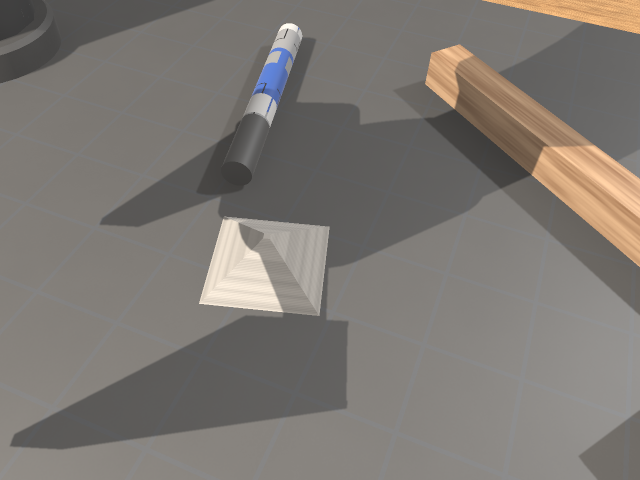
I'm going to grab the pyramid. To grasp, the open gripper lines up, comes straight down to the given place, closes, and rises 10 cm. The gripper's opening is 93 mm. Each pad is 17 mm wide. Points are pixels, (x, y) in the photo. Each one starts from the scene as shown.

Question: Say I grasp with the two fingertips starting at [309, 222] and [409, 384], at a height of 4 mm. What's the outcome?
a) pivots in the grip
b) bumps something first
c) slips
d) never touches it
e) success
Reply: b

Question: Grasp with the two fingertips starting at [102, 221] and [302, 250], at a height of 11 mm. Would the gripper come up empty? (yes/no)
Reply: yes
